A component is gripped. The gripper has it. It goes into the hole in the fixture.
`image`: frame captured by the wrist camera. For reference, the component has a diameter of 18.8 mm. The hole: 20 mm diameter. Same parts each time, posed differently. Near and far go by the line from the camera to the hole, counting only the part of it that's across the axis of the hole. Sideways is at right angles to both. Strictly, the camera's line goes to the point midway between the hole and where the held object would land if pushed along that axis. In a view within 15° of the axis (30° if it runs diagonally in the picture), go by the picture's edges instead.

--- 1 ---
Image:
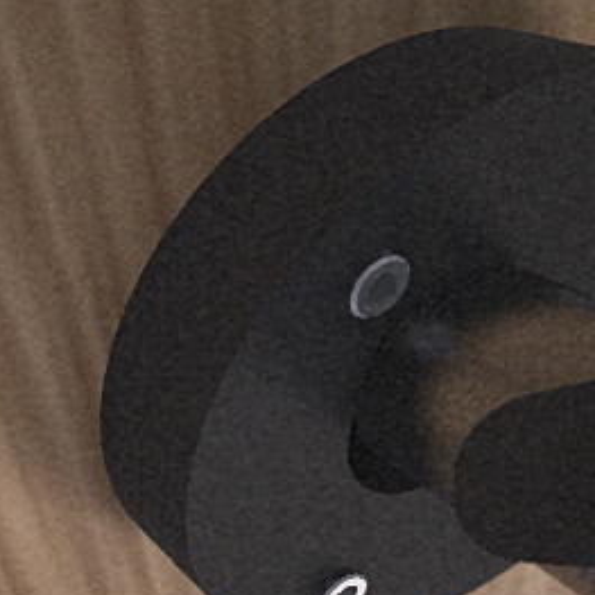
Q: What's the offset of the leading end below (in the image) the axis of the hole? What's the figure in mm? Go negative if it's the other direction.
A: -3
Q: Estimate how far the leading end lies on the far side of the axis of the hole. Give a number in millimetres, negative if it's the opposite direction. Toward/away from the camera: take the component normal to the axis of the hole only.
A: -4

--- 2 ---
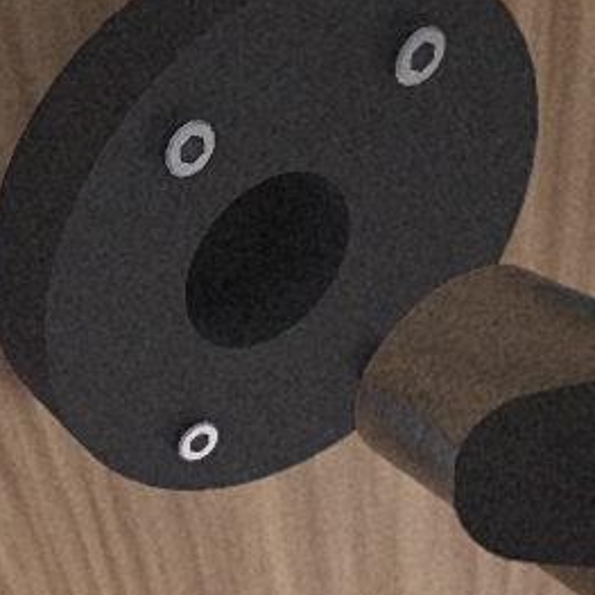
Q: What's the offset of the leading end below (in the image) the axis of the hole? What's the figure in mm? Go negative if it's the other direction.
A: 0
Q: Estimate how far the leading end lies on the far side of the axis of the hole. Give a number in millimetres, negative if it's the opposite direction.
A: 0

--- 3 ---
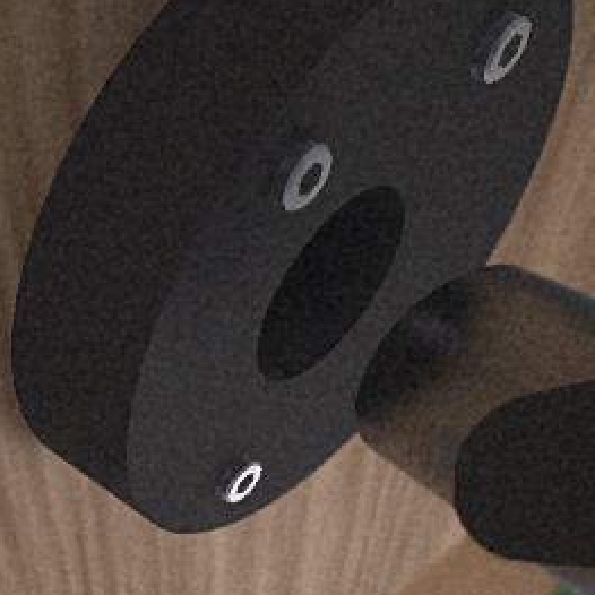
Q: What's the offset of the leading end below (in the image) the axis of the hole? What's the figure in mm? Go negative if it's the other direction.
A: 2
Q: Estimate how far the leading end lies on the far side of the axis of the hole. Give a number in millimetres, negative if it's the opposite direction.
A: 0

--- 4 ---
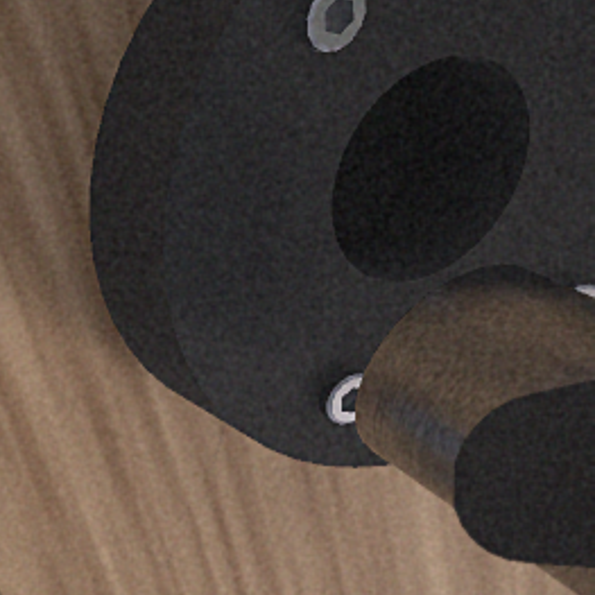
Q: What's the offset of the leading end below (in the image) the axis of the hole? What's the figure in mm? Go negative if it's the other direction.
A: 15

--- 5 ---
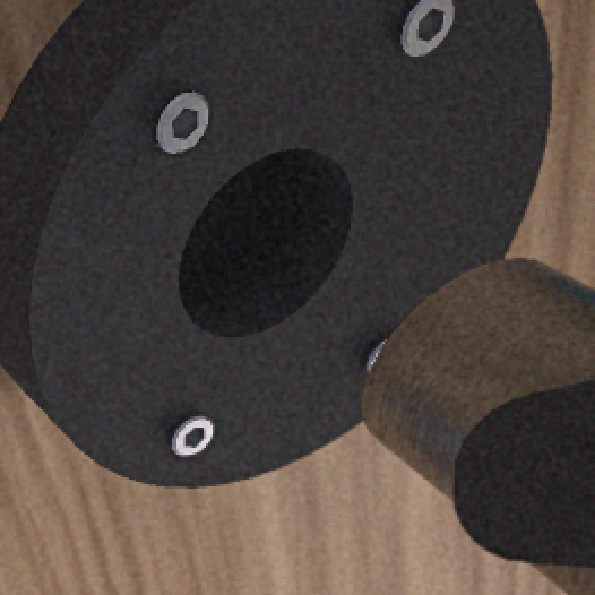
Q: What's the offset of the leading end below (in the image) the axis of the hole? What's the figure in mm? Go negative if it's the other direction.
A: 0
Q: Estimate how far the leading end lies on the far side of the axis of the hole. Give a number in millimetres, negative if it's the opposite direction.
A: 5

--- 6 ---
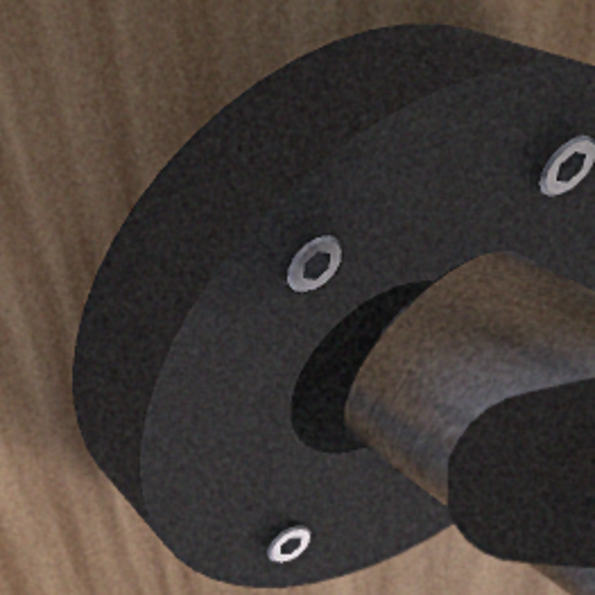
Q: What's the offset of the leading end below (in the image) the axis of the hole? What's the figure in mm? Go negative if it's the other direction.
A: -4
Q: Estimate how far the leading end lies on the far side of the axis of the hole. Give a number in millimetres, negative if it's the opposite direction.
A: -12

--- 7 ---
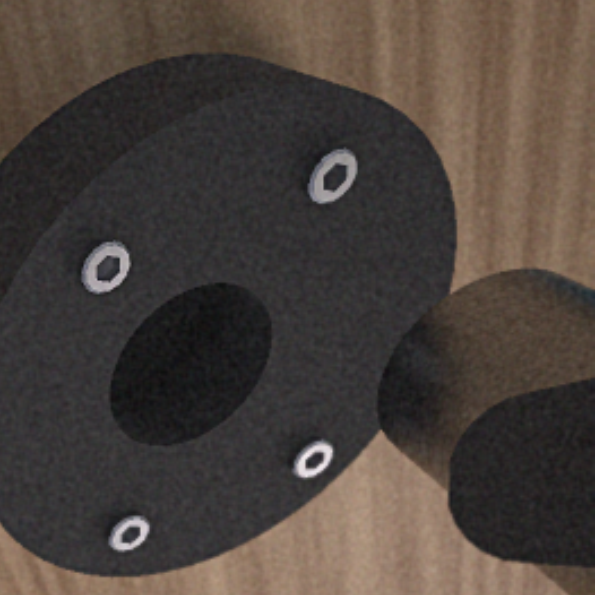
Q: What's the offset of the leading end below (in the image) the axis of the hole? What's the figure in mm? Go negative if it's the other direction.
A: -15
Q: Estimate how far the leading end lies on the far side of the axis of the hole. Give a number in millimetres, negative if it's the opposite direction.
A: 6

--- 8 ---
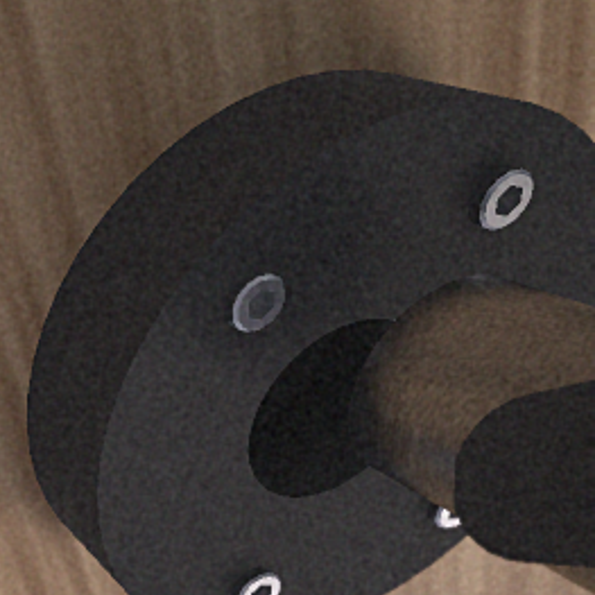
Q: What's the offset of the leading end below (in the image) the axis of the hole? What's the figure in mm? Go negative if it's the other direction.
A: -7
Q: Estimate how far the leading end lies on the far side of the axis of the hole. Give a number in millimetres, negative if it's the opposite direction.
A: -3
